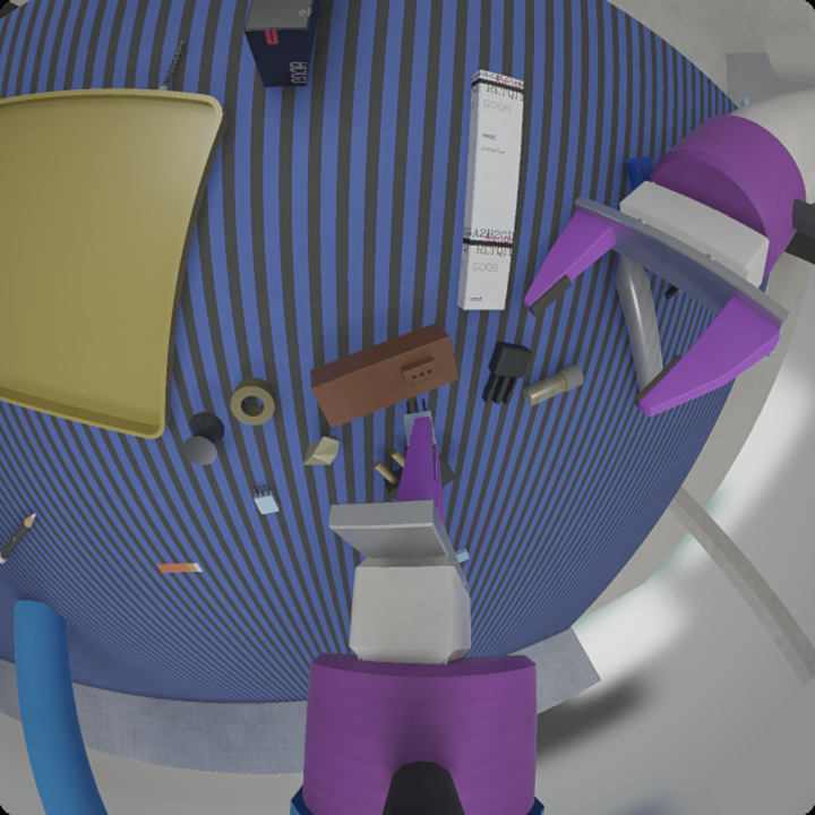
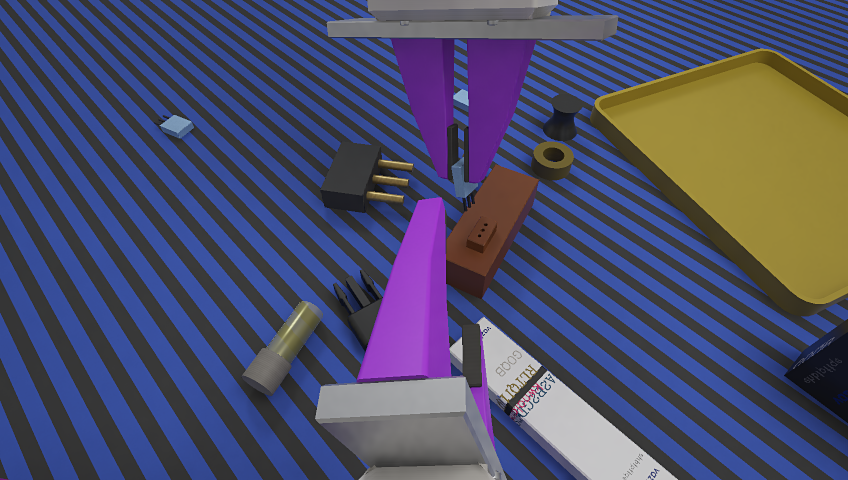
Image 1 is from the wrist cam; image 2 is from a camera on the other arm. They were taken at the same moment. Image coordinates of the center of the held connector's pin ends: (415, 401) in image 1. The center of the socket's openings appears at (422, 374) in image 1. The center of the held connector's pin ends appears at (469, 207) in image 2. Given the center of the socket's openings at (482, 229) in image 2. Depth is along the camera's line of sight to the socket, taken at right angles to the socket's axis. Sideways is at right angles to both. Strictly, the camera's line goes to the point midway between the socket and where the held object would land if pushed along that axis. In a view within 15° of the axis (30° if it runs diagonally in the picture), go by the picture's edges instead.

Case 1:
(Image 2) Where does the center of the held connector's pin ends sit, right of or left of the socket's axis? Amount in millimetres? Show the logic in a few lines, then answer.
Leading end at (469, 207), socket at (482, 229)
Gap along the axis ≈ 3.3 mm
Pushed straight in, it lands at (469, 212)
Its miss has a component of 15.4 px left
Scale that way ≈ 2.28 px/mm
Offset = 15.4 / 2.28 = 6.8 mm
Answer: left, 6.8 mm
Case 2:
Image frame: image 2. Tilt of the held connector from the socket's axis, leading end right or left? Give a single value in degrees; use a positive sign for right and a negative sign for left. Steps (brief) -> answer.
Leading end at (469, 207)
20 mm back along its center line: (463, 165)
If it were straight, that would be at (473, 174)
The difference has a component of 11.1 px left
At about 2.42 px/mm, that's 11.1 / 2.42 = 4.6 mm
Its back end leans asin(4.6 / 20) = 13° that way, so its leading end points right
Answer: 13
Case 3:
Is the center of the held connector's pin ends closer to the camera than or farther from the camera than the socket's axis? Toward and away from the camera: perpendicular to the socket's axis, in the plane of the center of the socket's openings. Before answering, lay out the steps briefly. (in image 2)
Image 2: leading end at (469, 207), socket at (482, 229)
Image 1: leading end at (415, 401), socket at (422, 374)
Let g be the gap along the axis, d the offset away from image 2's camera, and s the offset to the right in image 2
s ≈ -6.7 mm
In image 2 it looks 9.2 mm out along the axis: 0.64 g + 0.77 d + 0.02 s = 9.2
In image 1 it looks -8.8 mm across the axis (right is positive): -1.0 d - 0.08 s = -8.8
Solving: g = 3.4 mm, d = 9.3 mm
Answer: farther
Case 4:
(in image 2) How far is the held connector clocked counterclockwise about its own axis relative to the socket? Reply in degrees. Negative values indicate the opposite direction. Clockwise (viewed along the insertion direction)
-3
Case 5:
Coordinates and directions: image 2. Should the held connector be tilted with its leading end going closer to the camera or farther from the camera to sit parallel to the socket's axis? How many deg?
farther, 20 degrees
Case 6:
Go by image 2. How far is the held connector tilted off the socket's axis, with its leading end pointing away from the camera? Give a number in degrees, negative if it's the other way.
-20
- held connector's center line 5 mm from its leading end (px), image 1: (416, 410)
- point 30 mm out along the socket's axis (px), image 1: (446, 411)
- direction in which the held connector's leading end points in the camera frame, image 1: [-0.11, -0.82, 0.57]
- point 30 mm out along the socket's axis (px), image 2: (489, 180)
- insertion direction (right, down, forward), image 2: [0.00, 0.61, 0.79]
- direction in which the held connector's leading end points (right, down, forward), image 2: [0.18, 0.84, 0.51]
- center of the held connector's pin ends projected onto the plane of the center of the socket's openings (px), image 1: (413, 397)
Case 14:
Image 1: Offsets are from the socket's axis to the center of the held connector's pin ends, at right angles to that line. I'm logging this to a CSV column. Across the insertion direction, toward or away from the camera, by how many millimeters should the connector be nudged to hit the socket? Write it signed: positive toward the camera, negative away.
7.9
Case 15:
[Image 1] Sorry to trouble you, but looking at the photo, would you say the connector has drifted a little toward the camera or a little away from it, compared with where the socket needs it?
away
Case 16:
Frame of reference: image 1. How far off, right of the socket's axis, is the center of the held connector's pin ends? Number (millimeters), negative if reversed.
-8.4
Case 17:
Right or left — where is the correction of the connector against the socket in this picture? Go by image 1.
Right
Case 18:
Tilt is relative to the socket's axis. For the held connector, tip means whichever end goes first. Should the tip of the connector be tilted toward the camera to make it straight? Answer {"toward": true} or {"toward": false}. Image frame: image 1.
{"toward": false}
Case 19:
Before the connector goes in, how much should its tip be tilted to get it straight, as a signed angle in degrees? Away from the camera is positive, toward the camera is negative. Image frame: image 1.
+17°
